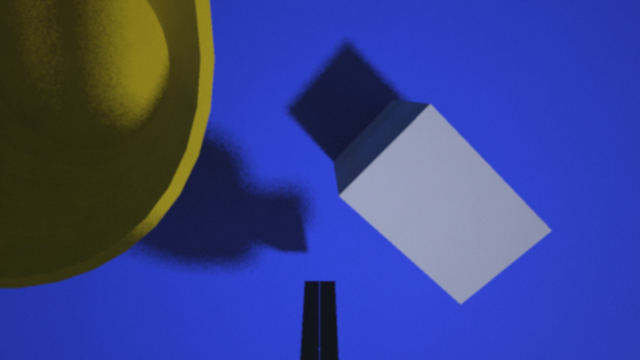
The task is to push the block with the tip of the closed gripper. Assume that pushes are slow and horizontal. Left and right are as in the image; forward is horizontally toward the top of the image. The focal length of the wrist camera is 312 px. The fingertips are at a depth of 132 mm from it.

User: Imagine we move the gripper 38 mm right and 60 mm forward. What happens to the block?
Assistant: It slides, and turns clockwise by about 50° (seen from above).

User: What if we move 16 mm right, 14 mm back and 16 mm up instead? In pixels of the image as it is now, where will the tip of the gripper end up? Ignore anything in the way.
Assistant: (360, 349)

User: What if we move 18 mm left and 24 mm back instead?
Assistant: (279, 341)

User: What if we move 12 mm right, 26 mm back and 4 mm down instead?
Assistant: (345, 336)
